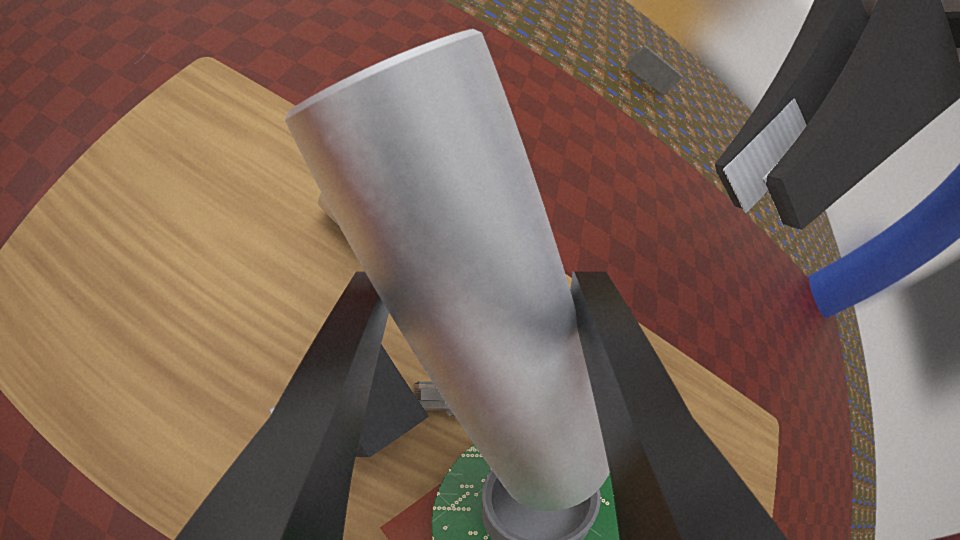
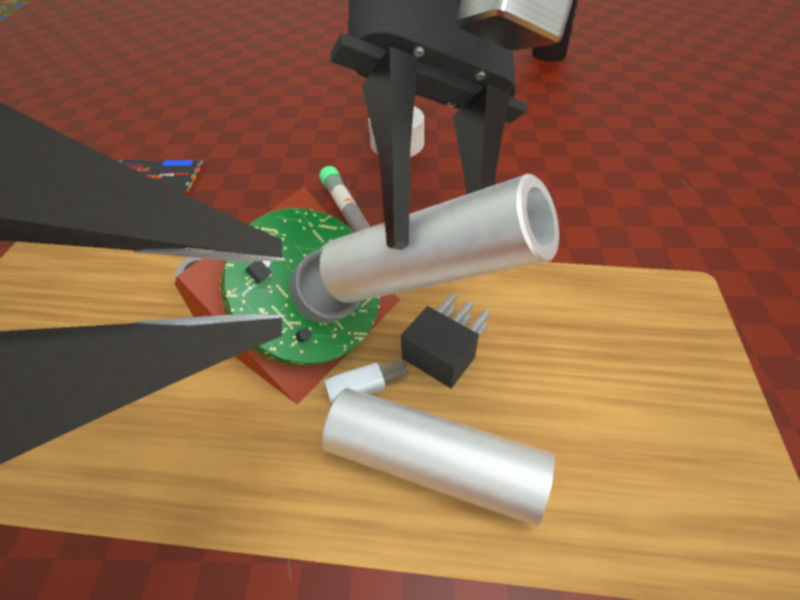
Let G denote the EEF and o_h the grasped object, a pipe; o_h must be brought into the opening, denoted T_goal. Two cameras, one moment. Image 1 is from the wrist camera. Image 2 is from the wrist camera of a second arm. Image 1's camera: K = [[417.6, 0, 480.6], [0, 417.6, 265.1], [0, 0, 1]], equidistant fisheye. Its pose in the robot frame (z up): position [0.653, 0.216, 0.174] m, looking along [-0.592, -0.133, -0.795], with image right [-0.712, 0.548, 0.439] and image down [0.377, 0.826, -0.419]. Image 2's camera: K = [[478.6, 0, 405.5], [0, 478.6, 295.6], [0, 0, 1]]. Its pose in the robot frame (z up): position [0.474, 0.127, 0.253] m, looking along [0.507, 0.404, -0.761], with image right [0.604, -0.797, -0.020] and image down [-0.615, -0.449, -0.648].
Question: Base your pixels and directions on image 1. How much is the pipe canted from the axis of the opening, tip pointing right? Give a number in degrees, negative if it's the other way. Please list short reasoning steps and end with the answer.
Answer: Tip at (555, 459)
50 mm back along its center line: (502, 344)
If it were straight, that would be at (585, 337)
The difference has a component of 79.3 px left
At about 4.62 px/mm, that's 79.3 / 4.62 = 17.2 mm
Its tail end leans asin(17.2 / 50) = 20° that way, so its tip points right
Answer: 20
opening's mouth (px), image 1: (542, 493)
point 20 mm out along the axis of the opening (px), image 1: (549, 465)
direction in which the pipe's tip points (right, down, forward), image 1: [0.35, 0.81, 0.48]
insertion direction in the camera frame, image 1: [0.00, 0.84, 0.54]
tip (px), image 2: (345, 270)
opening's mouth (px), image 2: (331, 283)
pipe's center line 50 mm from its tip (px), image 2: (418, 250)
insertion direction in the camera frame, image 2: [-0.48, 0.23, 0.85]
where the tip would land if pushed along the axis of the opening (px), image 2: (329, 282)
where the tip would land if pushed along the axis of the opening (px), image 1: (545, 494)

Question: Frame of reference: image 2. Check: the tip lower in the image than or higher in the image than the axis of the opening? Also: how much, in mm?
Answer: higher, 0.3 mm
